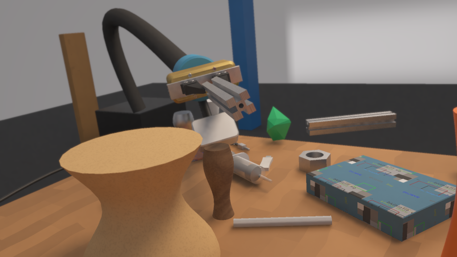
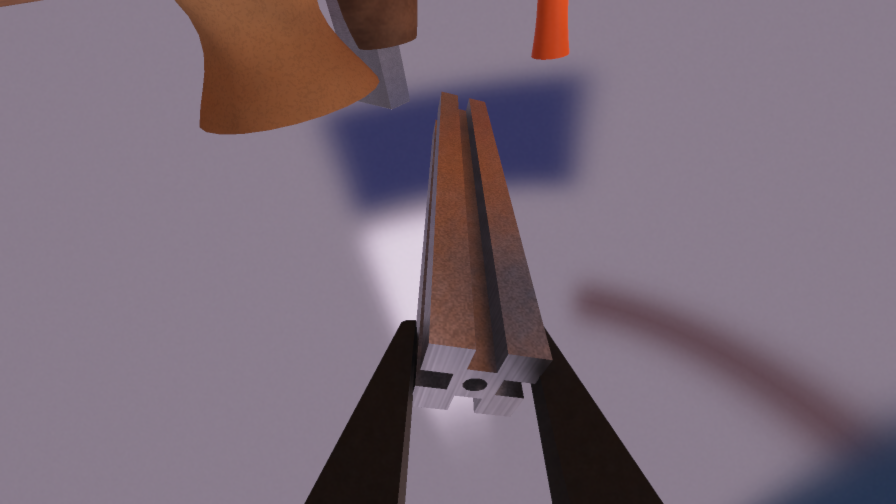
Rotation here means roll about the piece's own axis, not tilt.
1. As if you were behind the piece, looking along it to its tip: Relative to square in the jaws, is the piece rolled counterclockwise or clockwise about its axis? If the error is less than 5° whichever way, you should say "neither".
clockwise

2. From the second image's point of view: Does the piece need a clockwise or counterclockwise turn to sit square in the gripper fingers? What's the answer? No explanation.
counterclockwise

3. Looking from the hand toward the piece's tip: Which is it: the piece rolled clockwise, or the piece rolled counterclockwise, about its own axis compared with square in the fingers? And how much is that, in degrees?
clockwise, 13°
